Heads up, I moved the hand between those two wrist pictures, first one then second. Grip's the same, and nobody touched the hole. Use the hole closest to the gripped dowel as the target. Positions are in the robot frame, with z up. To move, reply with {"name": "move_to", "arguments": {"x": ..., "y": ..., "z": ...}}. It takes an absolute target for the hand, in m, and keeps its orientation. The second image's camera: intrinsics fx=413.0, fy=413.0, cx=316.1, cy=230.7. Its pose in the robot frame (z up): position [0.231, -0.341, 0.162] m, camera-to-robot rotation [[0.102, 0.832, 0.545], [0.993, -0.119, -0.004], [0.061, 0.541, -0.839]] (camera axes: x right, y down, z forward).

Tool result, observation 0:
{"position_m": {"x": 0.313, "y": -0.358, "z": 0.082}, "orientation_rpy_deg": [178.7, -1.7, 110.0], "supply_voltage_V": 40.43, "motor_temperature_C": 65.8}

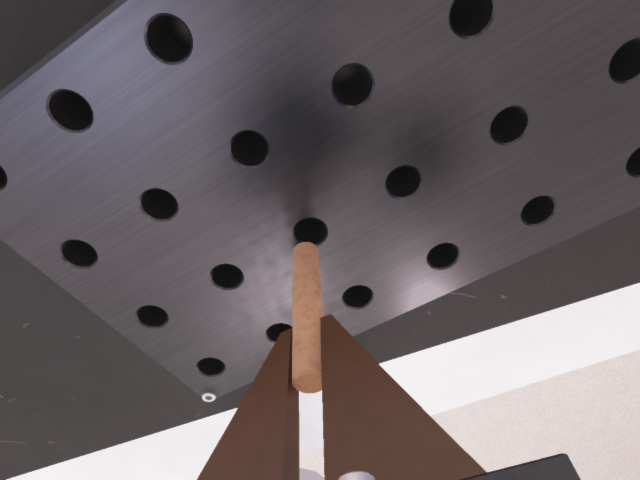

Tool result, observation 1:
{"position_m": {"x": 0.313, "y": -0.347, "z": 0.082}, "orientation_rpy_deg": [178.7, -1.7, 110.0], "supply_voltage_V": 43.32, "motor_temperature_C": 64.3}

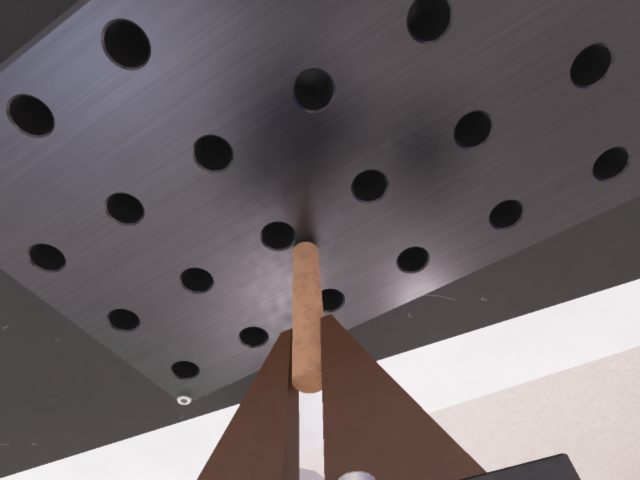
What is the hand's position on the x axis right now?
0.313 m
